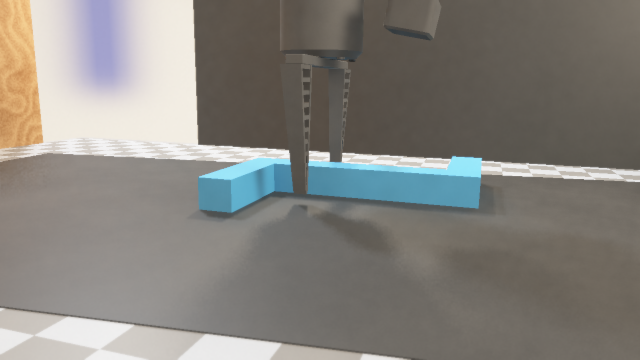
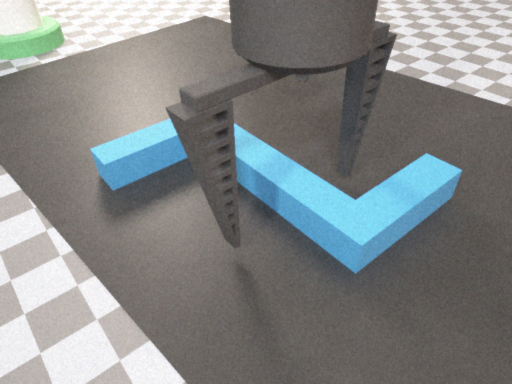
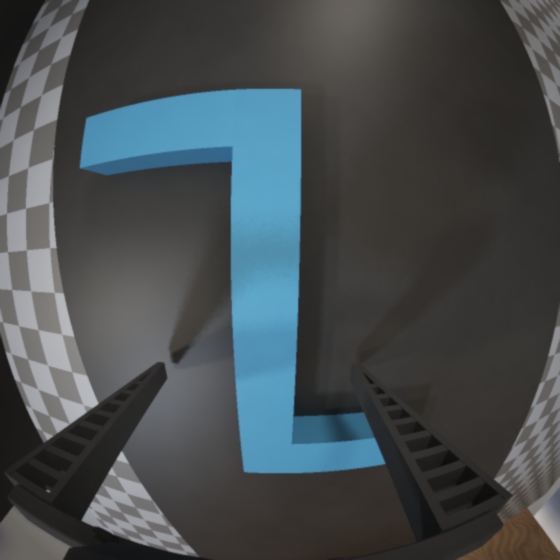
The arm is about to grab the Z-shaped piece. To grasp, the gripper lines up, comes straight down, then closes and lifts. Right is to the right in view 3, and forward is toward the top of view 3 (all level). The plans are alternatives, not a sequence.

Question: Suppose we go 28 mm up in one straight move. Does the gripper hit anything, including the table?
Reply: No.

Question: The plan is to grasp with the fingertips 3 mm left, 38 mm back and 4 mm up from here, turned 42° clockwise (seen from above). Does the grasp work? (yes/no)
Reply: no

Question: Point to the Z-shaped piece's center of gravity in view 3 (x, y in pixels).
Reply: (265, 312)

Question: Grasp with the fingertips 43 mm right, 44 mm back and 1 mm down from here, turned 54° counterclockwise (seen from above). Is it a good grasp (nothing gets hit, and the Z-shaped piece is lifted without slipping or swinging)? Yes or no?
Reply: No

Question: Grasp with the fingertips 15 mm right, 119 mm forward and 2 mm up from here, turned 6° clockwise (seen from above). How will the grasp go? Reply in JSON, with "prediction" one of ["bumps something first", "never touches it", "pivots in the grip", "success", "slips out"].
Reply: {"prediction": "never touches it"}

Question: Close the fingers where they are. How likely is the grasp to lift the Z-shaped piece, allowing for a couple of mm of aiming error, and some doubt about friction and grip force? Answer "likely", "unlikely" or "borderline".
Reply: likely

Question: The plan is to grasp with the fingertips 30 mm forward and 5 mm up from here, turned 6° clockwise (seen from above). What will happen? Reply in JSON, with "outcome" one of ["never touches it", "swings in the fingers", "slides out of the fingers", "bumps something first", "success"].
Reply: {"outcome": "success"}

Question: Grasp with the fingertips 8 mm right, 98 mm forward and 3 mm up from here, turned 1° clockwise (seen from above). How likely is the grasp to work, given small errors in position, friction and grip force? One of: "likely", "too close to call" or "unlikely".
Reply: unlikely

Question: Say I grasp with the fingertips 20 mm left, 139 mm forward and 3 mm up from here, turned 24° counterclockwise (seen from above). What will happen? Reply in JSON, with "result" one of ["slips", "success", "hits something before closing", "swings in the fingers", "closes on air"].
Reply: {"result": "closes on air"}

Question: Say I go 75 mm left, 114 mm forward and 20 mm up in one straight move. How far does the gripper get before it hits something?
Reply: About 46 mm
